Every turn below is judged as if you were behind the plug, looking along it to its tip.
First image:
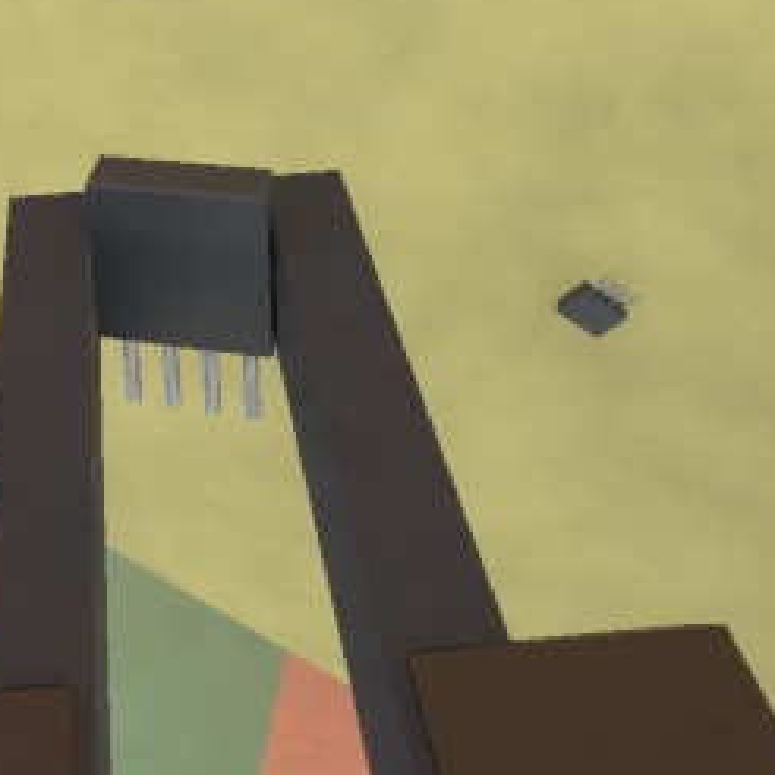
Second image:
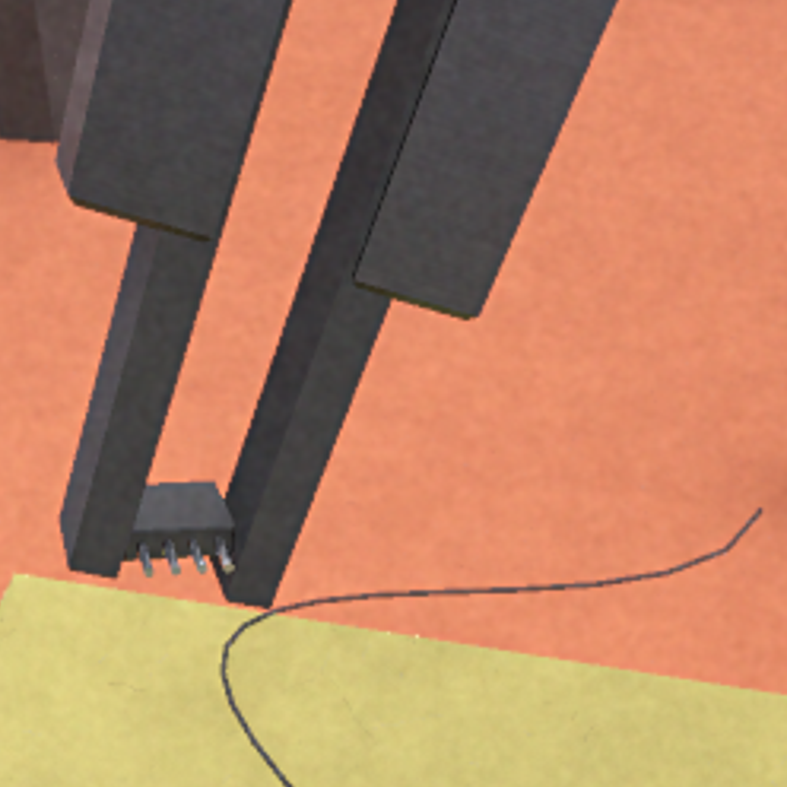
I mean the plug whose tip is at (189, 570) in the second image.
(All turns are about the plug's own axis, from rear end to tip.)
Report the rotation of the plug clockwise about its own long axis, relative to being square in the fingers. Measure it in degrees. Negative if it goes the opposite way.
+16

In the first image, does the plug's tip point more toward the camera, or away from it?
Away

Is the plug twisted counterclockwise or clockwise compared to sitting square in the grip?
Clockwise
